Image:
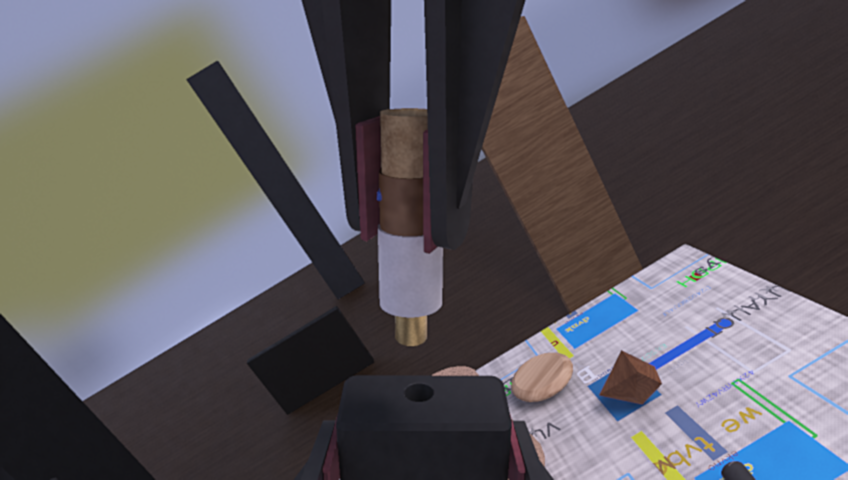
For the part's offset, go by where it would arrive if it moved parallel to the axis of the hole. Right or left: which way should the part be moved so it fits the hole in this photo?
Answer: right
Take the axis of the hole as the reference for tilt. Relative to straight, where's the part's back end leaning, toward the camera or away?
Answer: It's leaning away from the camera.
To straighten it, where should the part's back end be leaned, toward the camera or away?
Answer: It should be leaned toward the camera.
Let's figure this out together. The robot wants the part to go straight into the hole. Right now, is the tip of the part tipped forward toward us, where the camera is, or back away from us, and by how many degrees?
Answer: Forward toward us, 2 degrees.
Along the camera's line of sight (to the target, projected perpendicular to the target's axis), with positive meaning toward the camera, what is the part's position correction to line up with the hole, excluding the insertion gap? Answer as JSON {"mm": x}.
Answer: {"mm": -8}
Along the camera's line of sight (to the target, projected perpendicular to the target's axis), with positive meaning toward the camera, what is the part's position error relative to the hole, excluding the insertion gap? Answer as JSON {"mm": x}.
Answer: {"mm": 8}
